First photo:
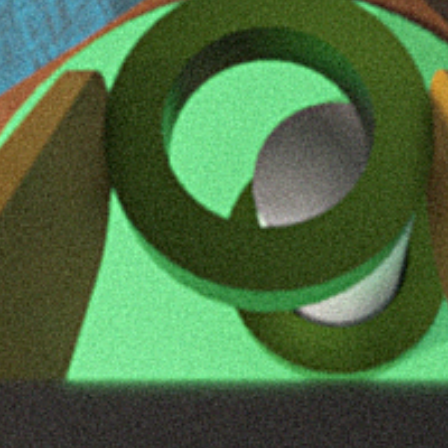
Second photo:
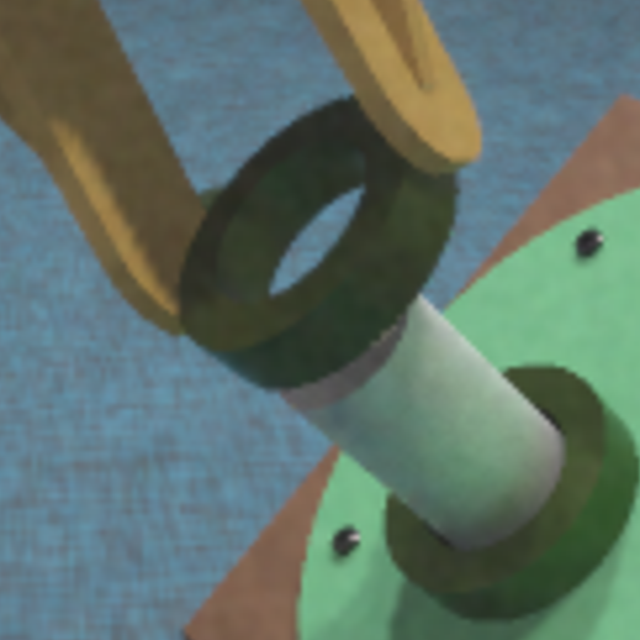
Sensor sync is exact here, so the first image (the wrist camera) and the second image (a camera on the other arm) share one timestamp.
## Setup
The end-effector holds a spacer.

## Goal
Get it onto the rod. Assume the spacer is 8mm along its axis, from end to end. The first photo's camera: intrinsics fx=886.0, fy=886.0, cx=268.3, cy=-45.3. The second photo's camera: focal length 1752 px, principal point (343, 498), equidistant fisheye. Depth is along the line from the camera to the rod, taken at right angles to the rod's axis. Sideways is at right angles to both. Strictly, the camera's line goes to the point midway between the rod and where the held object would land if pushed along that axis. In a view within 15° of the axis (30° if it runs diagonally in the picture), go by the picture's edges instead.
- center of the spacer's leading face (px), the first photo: (268, 149)
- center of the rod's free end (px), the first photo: (335, 178)
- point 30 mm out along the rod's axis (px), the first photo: (335, 52)
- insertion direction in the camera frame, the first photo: [0.06, 0.55, 0.83]
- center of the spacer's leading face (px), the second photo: (340, 261)
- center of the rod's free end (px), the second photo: (340, 337)
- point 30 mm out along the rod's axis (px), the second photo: (150, 166)
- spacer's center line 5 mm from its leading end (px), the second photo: (306, 234)
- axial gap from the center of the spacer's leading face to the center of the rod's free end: 8.9 mm
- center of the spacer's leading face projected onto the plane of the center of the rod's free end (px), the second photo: (392, 311)
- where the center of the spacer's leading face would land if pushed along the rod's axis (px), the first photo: (273, 179)
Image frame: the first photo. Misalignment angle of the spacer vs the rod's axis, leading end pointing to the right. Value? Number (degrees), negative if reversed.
-4
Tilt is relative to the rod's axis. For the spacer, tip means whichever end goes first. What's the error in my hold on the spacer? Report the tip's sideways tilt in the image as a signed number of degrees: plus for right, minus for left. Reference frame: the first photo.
-4°
